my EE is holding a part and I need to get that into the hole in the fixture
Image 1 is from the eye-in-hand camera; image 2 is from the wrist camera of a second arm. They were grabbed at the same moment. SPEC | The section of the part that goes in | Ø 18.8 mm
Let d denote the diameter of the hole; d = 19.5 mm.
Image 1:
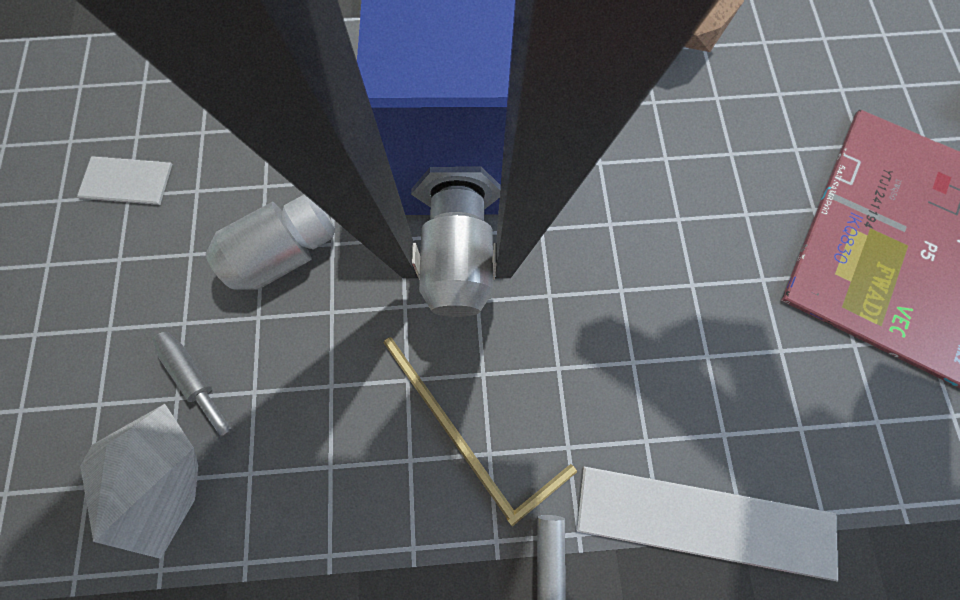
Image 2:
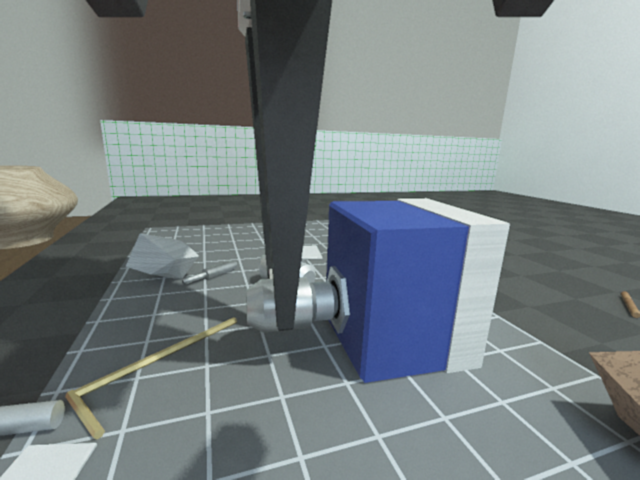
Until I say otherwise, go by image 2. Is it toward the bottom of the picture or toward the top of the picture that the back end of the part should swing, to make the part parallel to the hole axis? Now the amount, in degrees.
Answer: 0°
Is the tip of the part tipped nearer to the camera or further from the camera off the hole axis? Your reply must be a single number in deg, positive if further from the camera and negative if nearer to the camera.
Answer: 0
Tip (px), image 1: (457, 195)
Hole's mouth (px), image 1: (457, 194)
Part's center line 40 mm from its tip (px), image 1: (456, 303)
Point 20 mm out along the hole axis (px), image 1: (457, 246)
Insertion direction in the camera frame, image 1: [-0.01, -0.97, 0.26]
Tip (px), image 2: (334, 299)
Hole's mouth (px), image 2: (334, 299)
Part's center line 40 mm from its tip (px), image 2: (252, 306)
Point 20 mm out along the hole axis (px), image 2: (295, 302)
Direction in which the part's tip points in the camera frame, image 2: [0.97, -0.04, 0.25]
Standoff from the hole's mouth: 0 mm
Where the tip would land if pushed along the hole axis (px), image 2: (334, 299)
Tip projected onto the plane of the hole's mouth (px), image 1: (457, 194)
